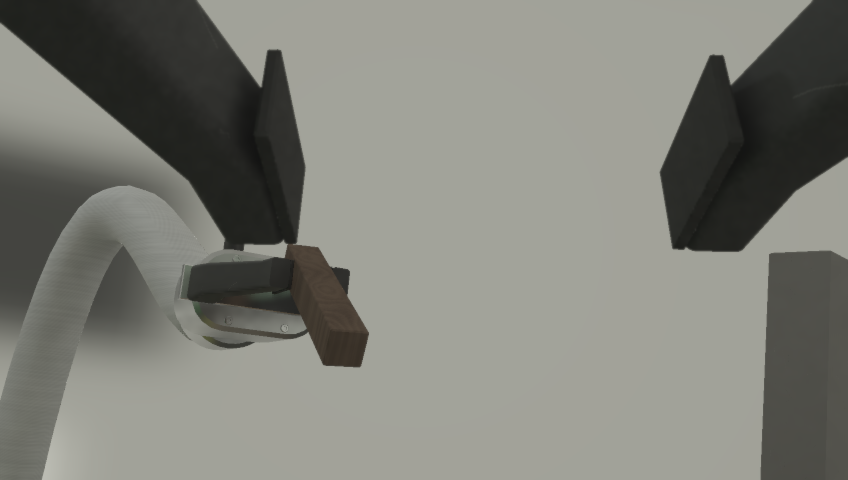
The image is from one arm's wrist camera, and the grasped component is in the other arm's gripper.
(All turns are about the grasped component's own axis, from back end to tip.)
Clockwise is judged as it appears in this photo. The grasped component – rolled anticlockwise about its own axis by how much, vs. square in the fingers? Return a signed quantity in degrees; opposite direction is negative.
4
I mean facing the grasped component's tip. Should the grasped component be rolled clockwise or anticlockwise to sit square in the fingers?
Clockwise
